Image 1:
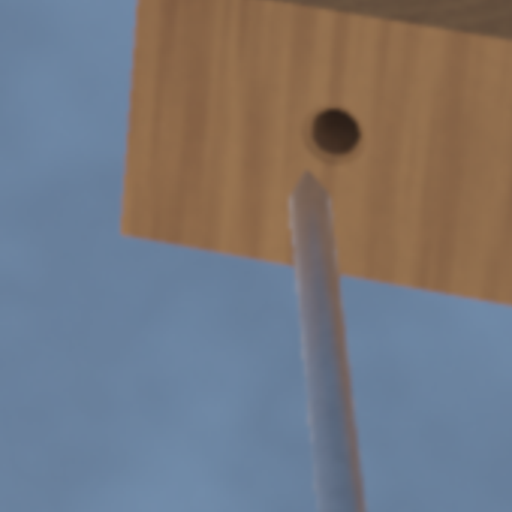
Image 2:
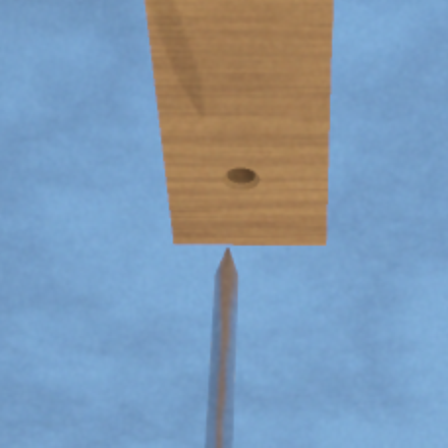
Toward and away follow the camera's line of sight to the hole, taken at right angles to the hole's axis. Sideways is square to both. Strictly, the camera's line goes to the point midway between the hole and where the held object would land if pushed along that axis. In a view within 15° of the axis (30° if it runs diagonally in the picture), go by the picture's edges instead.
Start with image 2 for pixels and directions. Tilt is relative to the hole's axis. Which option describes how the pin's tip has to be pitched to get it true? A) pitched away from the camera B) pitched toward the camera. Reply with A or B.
B
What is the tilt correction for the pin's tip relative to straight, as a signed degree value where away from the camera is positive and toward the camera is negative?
-16°
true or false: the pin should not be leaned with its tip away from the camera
true
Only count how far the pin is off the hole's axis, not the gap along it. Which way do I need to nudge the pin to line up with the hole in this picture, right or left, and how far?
Right, 1.0 mm
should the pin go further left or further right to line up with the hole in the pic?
further right
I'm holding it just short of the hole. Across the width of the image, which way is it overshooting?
To the left.
